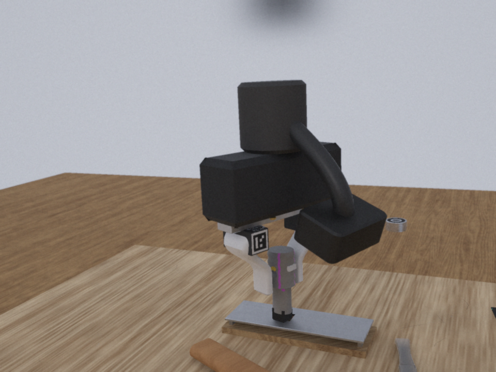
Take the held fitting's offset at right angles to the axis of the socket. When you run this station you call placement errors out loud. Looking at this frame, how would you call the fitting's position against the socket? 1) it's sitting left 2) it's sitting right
1

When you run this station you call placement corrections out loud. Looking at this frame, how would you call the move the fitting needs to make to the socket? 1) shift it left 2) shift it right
2

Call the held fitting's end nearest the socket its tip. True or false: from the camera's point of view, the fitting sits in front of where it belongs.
True

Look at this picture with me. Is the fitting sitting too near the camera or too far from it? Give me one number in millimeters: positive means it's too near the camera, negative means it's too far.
+5.2 mm
